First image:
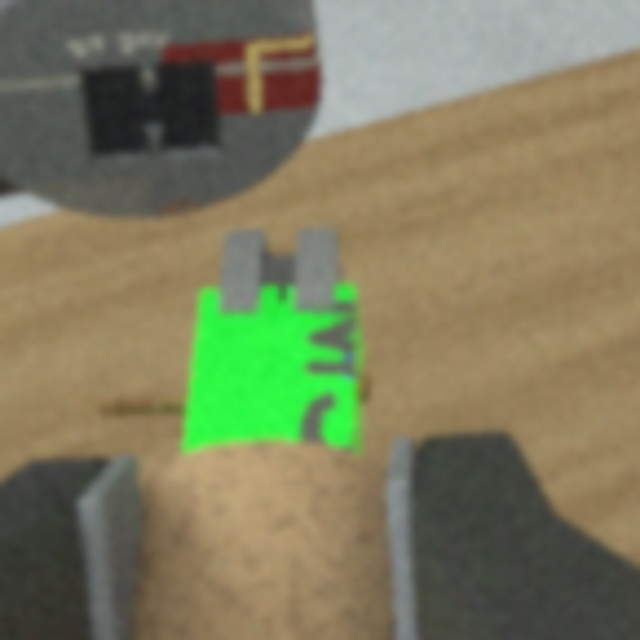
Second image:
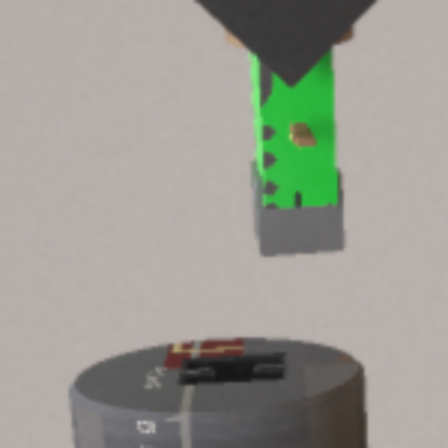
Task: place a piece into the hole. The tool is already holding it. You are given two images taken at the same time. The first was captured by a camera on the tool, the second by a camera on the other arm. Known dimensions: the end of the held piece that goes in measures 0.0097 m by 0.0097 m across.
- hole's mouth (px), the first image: (151, 113)
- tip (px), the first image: (286, 264)
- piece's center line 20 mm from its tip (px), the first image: (274, 449)
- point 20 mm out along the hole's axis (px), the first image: (158, 284)
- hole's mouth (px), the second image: (233, 368)
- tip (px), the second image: (298, 242)
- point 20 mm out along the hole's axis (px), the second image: (223, 189)
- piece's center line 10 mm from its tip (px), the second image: (294, 159)
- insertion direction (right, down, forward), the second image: [0.04, 0.98, 0.21]
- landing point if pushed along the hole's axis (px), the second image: (303, 341)
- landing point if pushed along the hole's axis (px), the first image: (277, 166)
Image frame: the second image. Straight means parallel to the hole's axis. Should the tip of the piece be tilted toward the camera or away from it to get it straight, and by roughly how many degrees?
Toward the camera, 7°
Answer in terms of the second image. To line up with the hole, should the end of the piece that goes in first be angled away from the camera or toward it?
toward
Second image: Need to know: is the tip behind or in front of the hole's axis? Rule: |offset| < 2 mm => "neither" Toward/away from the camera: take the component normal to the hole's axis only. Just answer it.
behind
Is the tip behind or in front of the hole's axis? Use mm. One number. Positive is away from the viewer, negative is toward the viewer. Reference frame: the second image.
11
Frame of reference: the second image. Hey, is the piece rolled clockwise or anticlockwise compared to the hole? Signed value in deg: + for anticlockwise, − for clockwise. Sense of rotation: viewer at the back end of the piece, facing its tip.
4
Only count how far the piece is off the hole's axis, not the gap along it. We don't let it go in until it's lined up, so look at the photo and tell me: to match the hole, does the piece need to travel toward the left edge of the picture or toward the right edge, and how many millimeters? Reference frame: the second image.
Toward the left edge, 8 mm
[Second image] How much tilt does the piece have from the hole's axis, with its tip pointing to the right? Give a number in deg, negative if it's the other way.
0
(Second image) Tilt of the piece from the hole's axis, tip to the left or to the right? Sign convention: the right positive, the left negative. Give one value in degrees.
0
